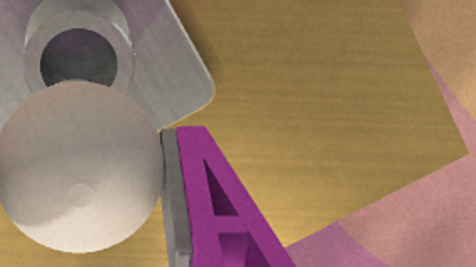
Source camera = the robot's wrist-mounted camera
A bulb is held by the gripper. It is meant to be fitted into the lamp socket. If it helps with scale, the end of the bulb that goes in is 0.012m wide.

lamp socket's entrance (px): x=78, y=65
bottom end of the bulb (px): x=75, y=115
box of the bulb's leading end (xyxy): [38, 78, 113, 150]
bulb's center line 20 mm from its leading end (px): x=78, y=154
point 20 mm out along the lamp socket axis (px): x=80, y=106
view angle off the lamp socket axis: 18°
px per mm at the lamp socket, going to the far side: 5.5
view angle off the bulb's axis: 15°
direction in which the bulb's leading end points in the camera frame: [-0.03, -0.30, 0.95]
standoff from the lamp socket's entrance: 22.5 mm
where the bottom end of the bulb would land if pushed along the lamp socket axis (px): x=74, y=68
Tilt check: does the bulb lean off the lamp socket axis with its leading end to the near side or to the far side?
far side
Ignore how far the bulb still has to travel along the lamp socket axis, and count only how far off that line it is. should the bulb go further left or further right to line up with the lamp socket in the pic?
further right
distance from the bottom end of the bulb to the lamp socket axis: 1.0 mm
